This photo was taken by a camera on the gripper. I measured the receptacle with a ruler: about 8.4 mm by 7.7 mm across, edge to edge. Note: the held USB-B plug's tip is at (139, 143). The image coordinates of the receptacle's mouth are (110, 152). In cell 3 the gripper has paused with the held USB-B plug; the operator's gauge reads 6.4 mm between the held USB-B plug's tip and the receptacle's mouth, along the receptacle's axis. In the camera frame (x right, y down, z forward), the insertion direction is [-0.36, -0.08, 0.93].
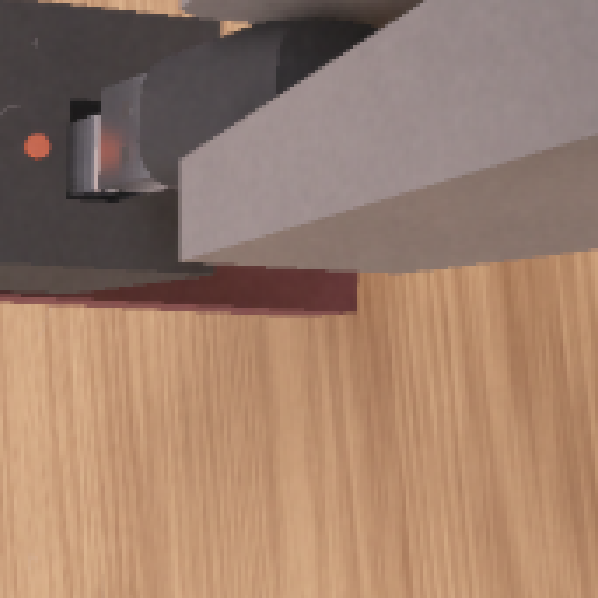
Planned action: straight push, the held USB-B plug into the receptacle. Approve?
Yes. It's lined up and straight, so push it straight in.

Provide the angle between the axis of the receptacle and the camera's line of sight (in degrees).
23

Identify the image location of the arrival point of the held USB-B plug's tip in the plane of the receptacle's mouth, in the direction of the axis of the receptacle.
(110, 152)
